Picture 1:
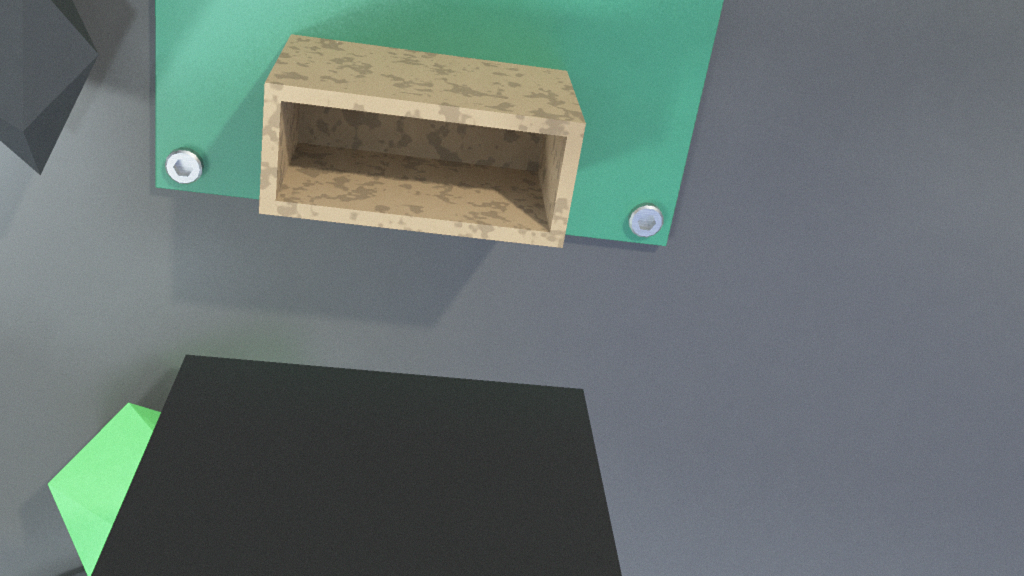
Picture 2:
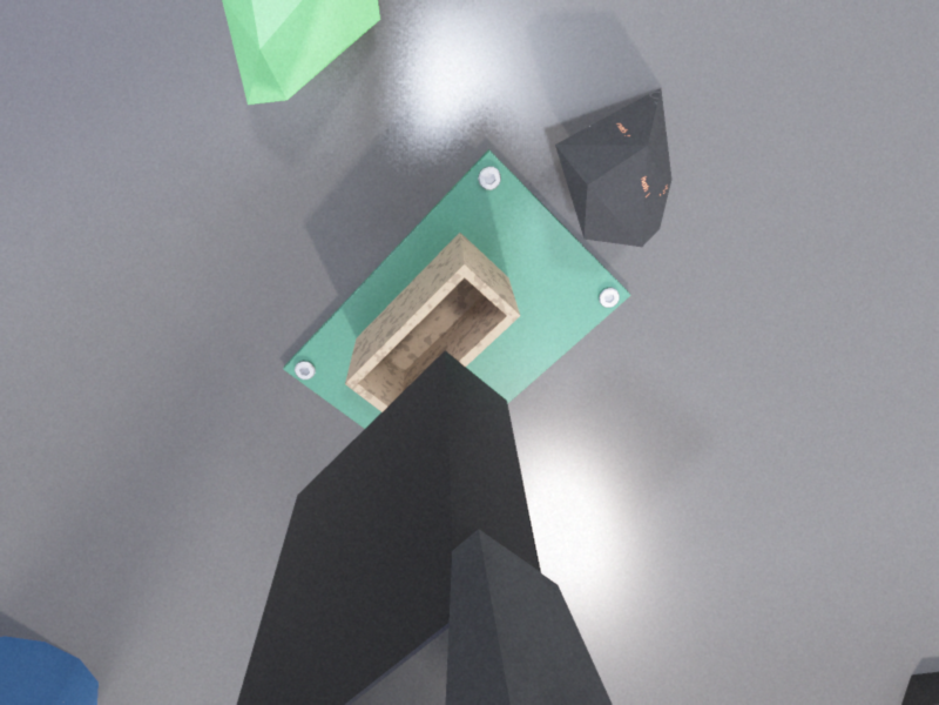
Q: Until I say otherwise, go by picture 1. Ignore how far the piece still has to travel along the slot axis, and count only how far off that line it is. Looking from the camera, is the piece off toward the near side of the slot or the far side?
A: Far side
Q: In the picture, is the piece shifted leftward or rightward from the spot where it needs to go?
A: It's shifted leftward.
